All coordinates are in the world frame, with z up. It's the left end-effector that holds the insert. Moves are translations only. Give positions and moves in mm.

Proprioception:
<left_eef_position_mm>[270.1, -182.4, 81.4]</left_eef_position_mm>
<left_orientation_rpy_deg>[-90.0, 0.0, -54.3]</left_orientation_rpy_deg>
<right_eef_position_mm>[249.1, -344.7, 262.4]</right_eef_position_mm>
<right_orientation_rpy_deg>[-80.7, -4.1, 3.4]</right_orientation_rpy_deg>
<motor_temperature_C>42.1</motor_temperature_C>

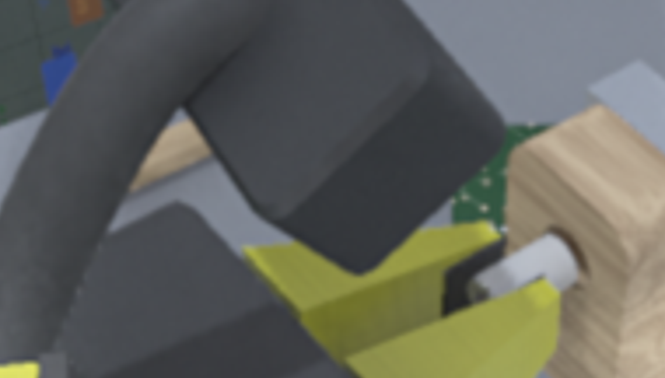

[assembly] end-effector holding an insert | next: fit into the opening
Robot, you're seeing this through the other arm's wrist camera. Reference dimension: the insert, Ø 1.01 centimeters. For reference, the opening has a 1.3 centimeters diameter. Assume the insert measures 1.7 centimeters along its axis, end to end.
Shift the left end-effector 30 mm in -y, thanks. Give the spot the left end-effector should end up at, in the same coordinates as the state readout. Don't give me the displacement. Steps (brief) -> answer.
Now at [270.1, -182.4, 81.4]
Move by [0.0, -30.0, 0.0]
x: 270.1 + 0.0 = 270.1
y: -182.4 - 30.0 = -212.4
z: 81.4 + 0.0 = 81.4
=> [270.1, -212.4, 81.4]
